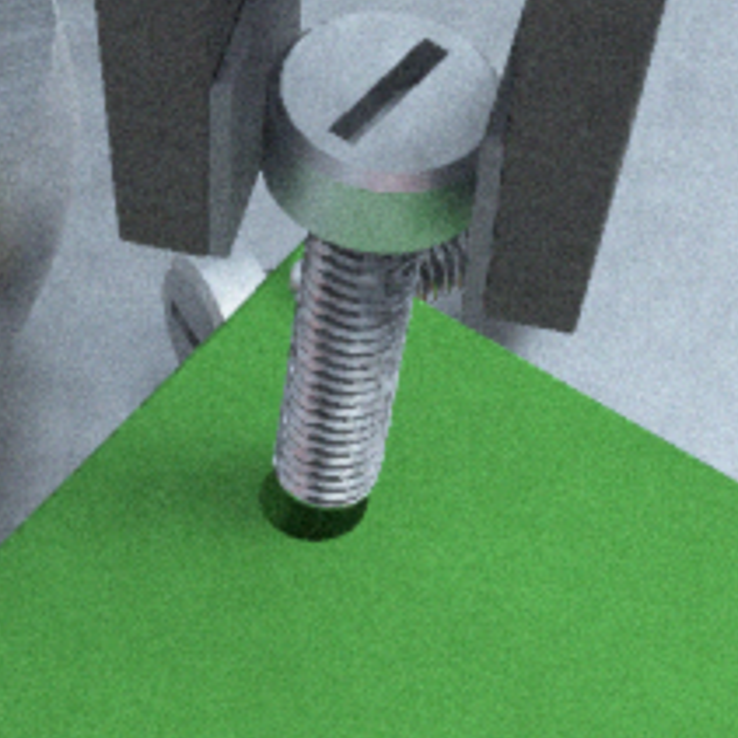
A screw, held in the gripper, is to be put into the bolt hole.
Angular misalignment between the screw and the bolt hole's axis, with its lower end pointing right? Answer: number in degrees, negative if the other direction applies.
-3.7
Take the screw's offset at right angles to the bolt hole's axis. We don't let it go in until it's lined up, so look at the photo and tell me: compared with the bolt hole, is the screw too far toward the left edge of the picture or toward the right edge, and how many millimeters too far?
Toward the right edge, 1 mm
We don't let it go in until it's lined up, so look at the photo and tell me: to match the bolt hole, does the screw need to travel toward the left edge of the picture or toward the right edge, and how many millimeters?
Toward the left edge, 1 mm
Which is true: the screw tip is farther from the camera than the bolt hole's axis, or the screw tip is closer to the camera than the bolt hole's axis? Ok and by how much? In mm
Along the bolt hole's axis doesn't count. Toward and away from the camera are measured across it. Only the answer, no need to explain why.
0 mm
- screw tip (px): (326, 469)
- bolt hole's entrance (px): (313, 497)
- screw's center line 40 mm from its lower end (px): (382, 132)
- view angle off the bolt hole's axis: 40.1 degrees
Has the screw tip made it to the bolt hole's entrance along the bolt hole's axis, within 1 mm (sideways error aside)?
no
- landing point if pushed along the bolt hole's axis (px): (324, 496)
